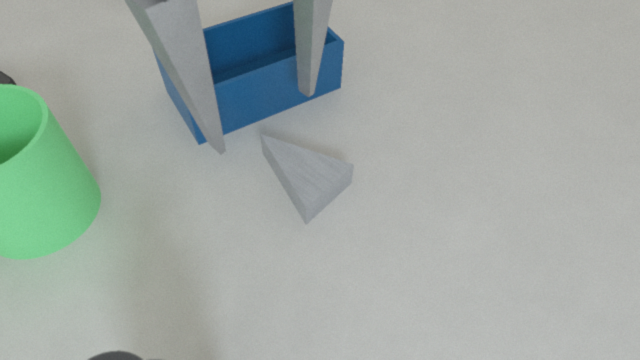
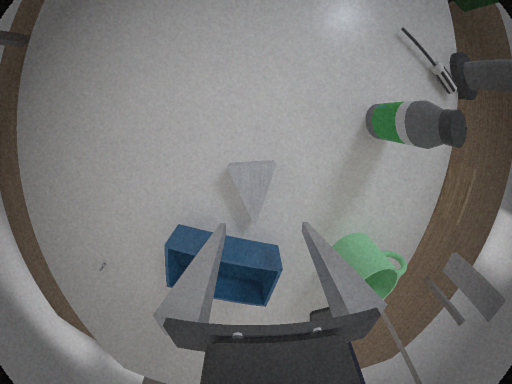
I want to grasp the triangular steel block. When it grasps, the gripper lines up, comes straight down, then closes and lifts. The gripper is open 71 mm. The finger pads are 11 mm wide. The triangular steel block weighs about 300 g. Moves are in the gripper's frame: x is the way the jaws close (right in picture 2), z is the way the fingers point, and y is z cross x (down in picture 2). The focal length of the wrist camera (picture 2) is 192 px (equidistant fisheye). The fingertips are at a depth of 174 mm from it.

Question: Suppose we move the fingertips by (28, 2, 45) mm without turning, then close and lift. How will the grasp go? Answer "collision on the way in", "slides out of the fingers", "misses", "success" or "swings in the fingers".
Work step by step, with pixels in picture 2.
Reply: Open fingertips: (255, 209) and (316, 208)
Their height above the table: 11 mm
Way in: a finger hits the triangular steel block at (252, 216).
Answer: collision on the way in

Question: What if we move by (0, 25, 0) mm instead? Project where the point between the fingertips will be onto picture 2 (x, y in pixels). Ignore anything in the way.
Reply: (263, 248)

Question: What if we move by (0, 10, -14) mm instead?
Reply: (265, 245)
